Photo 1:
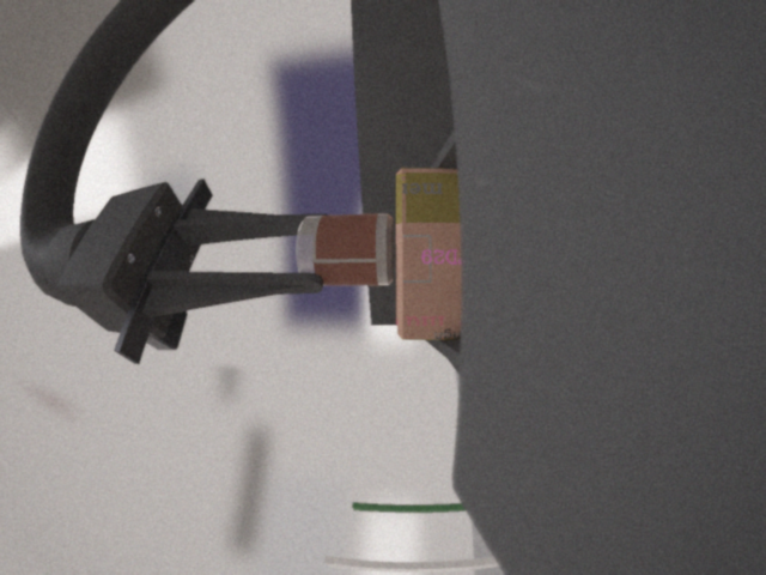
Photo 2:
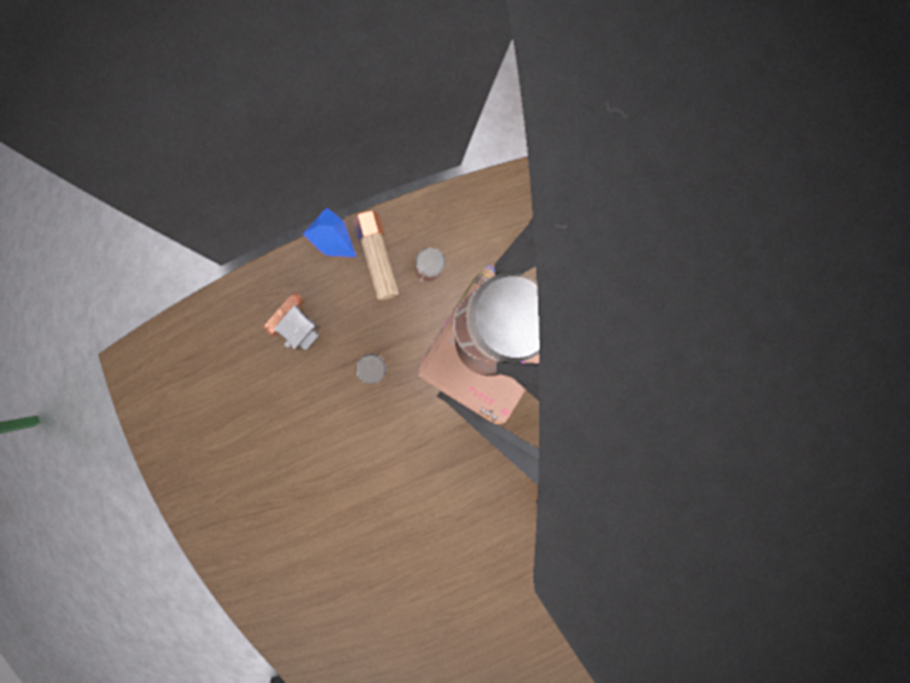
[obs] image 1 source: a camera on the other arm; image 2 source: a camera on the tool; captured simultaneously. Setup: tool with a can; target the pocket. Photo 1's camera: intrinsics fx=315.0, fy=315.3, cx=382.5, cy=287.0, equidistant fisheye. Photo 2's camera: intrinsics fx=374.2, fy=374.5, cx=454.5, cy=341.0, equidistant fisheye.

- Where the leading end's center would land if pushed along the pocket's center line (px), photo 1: [398, 249]
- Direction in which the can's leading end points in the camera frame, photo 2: [-0.15, 0.04, 0.99]
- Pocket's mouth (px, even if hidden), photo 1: [398, 258]
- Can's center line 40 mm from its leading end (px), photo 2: [514, 316]
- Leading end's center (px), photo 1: [392, 249]

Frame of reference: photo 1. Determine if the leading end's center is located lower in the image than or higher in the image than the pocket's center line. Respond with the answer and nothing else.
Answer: Higher

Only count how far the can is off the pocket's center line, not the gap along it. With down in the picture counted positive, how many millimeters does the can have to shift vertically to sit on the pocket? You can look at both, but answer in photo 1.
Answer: 3.9 mm
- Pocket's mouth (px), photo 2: [490, 340]
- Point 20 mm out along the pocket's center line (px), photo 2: [502, 338]
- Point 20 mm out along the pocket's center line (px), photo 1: [353, 258]
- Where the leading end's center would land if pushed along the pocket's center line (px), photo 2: [486, 325]

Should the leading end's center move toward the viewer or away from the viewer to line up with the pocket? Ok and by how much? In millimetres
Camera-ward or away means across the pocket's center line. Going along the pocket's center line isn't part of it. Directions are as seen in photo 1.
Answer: Toward, 5.7 mm

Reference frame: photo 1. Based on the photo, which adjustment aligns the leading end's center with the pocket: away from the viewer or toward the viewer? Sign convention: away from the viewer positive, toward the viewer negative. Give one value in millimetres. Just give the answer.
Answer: -5.7
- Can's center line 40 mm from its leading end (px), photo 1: [308, 250]
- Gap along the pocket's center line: 2.8 mm
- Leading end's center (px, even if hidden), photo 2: [487, 325]
